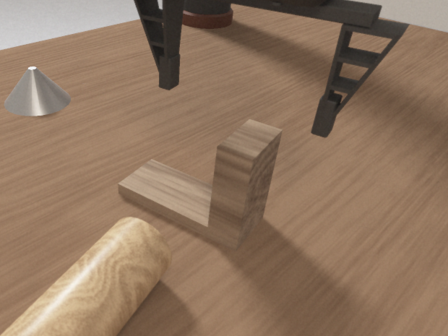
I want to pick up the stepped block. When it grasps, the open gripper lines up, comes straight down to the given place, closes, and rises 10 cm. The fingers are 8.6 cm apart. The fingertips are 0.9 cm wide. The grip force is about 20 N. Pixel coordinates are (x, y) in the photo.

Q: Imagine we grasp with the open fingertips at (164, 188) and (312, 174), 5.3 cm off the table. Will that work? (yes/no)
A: no
